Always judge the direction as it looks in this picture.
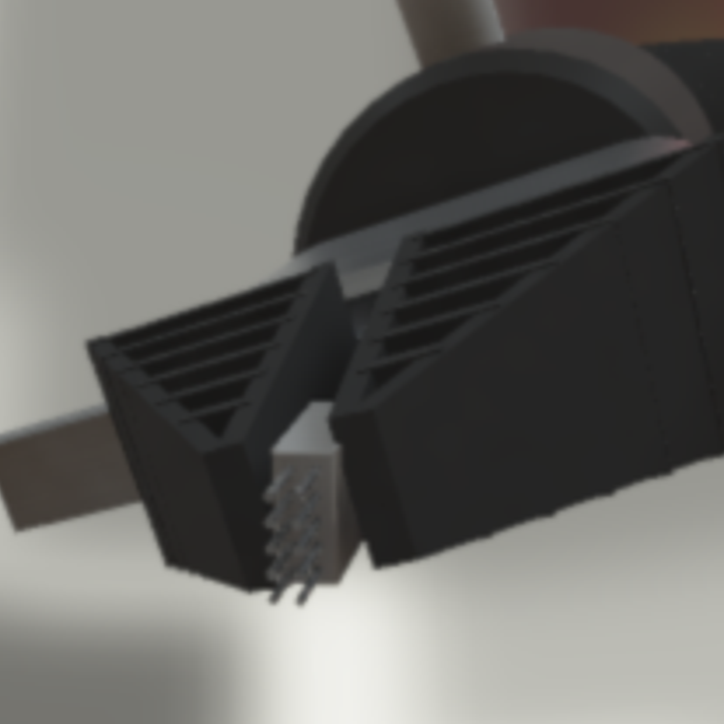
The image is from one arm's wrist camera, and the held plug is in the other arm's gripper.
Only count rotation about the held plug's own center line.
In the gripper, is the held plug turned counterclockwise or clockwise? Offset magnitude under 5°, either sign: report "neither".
Clockwise
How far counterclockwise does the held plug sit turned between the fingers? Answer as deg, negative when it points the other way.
-16
